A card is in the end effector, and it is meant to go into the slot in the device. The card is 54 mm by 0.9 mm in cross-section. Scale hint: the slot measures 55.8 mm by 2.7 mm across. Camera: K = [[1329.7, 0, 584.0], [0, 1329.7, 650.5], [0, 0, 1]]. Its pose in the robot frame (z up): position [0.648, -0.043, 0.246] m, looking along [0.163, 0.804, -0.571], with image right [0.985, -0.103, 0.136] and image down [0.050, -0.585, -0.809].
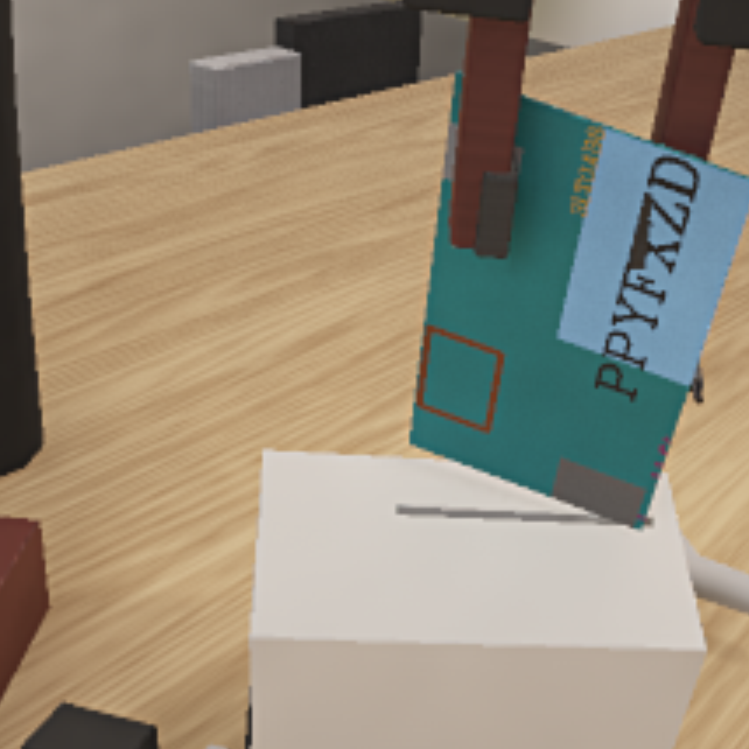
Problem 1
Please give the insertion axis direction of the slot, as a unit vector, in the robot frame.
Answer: [-0.01, 0.22, -0.98]
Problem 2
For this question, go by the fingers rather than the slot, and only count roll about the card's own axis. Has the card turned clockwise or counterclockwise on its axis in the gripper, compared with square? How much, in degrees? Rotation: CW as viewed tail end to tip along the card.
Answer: Clockwise, 23.6°
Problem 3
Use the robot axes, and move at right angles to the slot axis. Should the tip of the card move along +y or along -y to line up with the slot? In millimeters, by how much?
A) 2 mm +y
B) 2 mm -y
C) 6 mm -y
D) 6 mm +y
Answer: C
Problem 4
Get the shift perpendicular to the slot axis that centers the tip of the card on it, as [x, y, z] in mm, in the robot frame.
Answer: [0.8, -5.5, -1.2]
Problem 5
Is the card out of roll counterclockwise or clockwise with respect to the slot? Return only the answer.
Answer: Clockwise
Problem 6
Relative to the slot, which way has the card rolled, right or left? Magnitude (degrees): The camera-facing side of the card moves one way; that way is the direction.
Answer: Left, 23.5°
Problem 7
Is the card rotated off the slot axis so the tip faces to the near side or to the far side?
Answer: Far side
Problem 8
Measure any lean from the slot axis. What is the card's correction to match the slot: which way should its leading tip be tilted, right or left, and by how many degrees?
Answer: Right, 2.1 degrees
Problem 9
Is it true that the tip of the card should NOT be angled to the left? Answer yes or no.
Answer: yes
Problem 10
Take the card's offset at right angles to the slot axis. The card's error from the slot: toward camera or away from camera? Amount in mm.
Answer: Away from camera, 5 mm.
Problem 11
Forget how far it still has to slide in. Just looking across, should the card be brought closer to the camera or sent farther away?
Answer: closer
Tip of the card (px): [525, 487]
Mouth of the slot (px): [527, 515]
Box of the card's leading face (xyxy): [414, 444, 636, 530]
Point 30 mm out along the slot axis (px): [547, 404]
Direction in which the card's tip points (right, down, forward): [-0.19, 0.60, 0.77]
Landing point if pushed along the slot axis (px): [523, 497]
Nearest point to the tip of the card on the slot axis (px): [529, 505]
